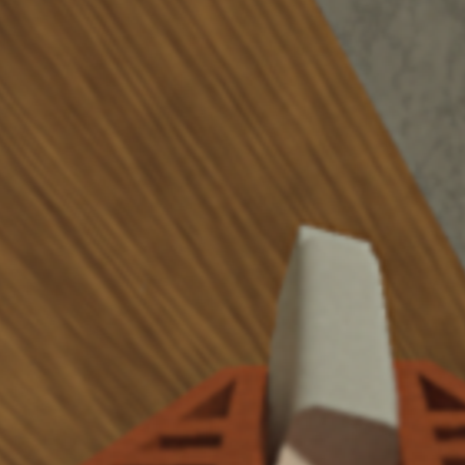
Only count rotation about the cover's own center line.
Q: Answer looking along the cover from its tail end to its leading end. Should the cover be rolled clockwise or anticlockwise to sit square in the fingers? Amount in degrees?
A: 18° anticlockwise
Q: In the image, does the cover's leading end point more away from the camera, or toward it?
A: away
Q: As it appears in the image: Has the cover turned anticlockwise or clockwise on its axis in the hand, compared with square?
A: clockwise
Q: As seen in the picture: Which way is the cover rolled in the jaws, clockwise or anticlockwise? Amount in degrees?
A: 18° clockwise
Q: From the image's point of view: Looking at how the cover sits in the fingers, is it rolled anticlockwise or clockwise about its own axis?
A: clockwise
